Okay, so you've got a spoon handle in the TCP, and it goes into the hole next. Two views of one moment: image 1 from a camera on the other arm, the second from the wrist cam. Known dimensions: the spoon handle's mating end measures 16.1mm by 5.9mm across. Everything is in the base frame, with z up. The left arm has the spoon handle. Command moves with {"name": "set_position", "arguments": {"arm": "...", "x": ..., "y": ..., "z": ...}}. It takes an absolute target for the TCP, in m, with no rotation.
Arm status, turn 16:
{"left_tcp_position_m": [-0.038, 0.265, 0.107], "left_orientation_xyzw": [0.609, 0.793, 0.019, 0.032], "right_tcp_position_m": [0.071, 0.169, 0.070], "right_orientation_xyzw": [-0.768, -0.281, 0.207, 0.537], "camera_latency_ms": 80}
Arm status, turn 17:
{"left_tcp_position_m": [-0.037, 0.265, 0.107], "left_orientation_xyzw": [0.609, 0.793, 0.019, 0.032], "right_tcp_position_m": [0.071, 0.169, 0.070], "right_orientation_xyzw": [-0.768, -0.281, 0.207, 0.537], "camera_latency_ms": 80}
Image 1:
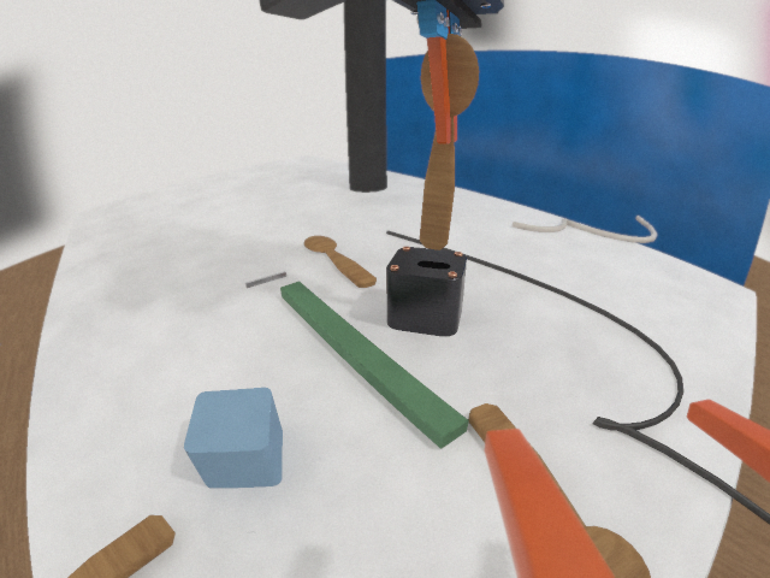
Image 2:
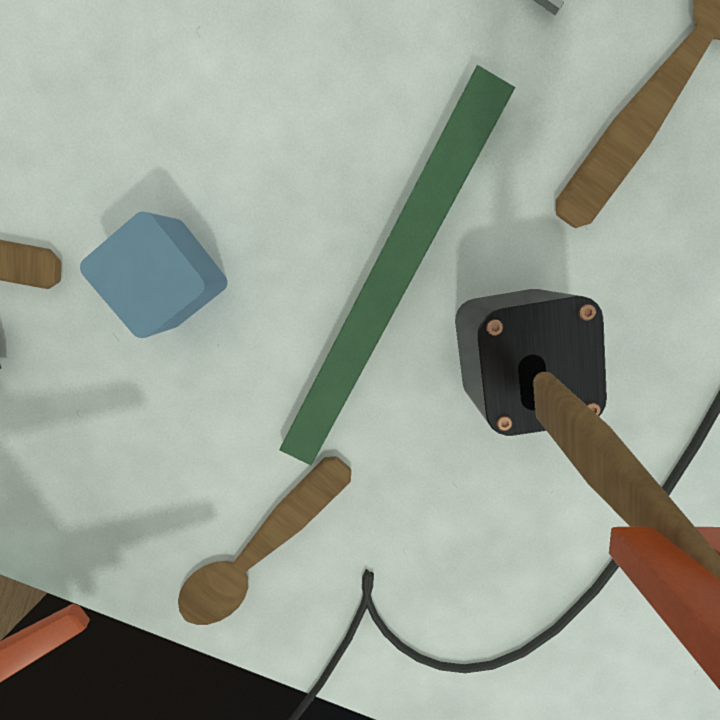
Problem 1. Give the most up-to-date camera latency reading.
80 ms
